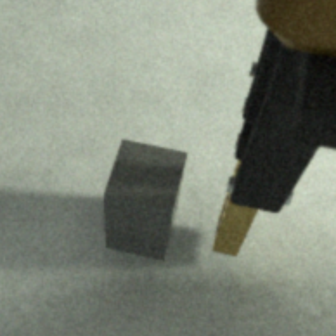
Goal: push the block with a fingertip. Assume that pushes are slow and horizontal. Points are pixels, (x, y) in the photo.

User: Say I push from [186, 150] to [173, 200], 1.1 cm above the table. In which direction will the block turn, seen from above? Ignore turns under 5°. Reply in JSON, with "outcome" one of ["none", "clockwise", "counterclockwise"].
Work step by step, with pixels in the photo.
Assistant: In the photo, it goes mostly down.
The center of mass is at [144, 203]. Projected to the push's height, it's at [143, 214].
The push's line passes right of the center of mass.
Pushing down, right of the center of mass, turns it clockwise.
Answer: {"outcome": "clockwise"}
